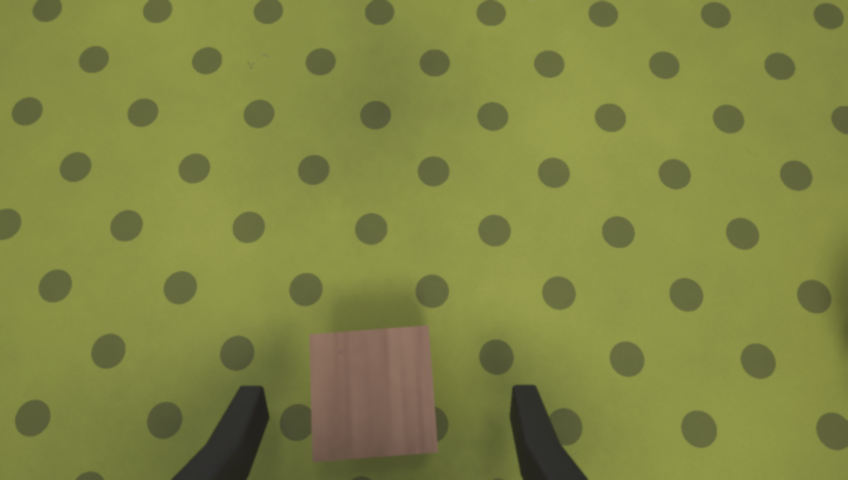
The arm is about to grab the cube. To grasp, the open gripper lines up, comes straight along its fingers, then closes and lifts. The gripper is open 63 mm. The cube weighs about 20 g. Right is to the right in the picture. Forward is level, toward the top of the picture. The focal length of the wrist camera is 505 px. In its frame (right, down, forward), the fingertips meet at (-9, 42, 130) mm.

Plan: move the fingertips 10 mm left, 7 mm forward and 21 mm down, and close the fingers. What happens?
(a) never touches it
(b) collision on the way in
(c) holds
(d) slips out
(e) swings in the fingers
c
